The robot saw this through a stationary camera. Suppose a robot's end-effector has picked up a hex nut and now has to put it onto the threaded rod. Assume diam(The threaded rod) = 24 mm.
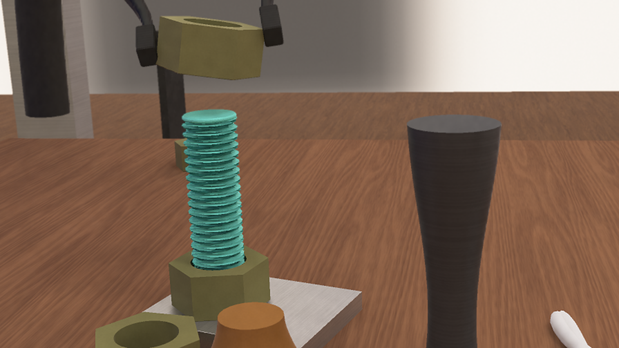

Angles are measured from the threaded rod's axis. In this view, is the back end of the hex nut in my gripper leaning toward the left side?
No
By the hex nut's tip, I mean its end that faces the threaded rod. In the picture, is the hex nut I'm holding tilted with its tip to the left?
Yes
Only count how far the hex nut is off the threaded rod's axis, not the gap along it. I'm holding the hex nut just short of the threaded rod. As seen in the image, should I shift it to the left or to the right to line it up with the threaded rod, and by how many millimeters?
To the left, 0.8 mm
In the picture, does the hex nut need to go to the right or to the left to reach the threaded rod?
It needs to go to the left.
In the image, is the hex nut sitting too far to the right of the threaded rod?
Yes
